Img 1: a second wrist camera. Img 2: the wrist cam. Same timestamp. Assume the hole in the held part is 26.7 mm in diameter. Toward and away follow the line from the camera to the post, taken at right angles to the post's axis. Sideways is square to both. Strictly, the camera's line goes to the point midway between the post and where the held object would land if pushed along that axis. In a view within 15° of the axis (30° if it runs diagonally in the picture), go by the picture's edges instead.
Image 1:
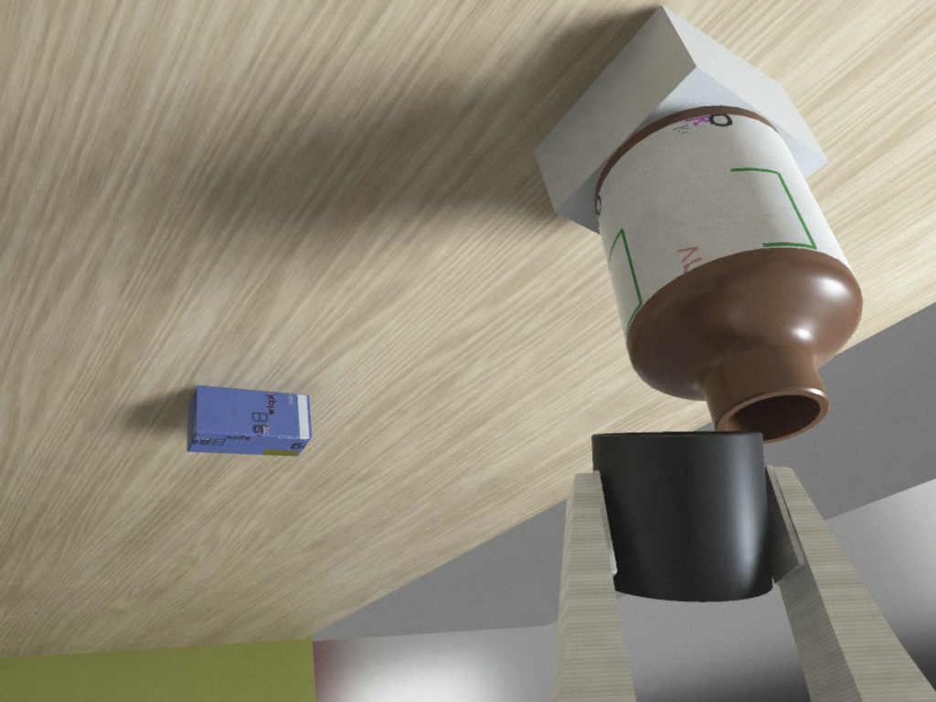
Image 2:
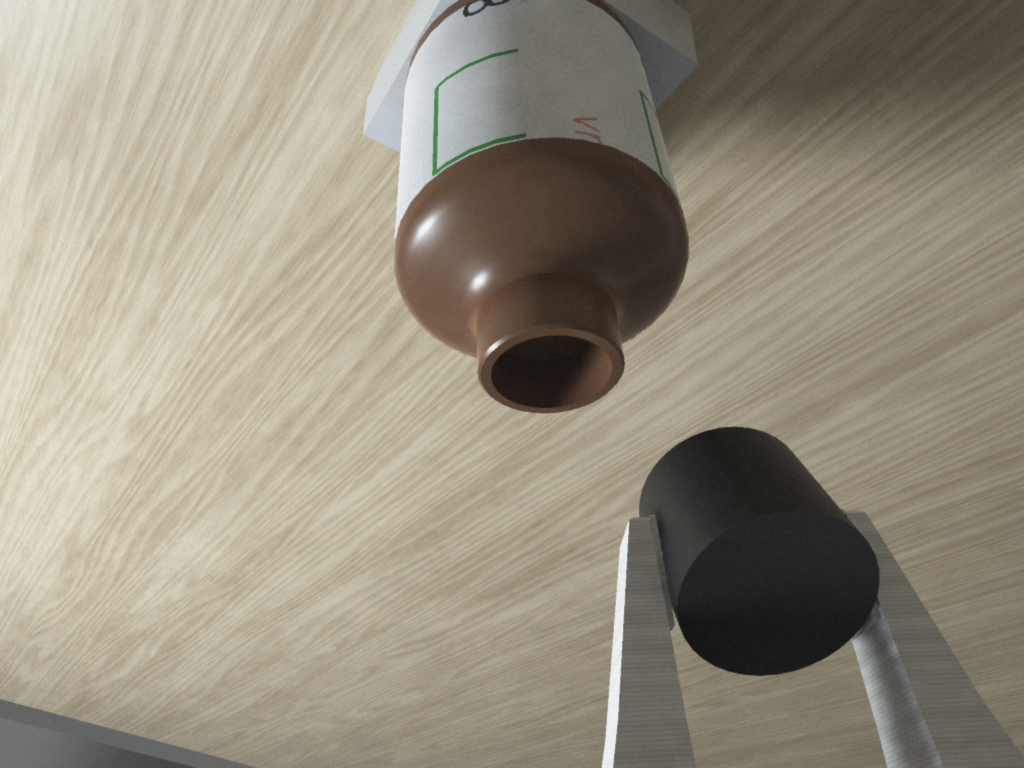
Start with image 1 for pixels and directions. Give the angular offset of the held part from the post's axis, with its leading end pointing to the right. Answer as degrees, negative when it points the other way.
13
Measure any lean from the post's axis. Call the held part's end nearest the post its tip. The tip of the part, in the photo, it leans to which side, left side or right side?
right
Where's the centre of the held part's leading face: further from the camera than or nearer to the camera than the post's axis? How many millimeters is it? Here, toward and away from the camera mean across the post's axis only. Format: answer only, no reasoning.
nearer, 32.0 mm
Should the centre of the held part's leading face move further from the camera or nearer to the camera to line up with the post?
further
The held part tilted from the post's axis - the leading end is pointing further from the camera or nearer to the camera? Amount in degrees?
nearer, 28°
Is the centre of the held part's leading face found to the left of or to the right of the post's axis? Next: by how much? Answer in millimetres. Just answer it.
left, 18.8 mm
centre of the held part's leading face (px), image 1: [673, 433]
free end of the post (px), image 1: [771, 419]
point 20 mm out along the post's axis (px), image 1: [802, 503]
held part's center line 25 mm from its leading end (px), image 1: [681, 572]
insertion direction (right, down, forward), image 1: [-0.04, -0.80, 0.60]
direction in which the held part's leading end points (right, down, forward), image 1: [-0.02, -0.99, 0.11]
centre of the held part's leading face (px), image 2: [721, 500]
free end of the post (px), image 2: [551, 374]
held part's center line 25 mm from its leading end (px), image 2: [774, 591]
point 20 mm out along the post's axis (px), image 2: [561, 479]
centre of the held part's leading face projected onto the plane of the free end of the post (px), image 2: [705, 434]
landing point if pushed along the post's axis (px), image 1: [657, 370]
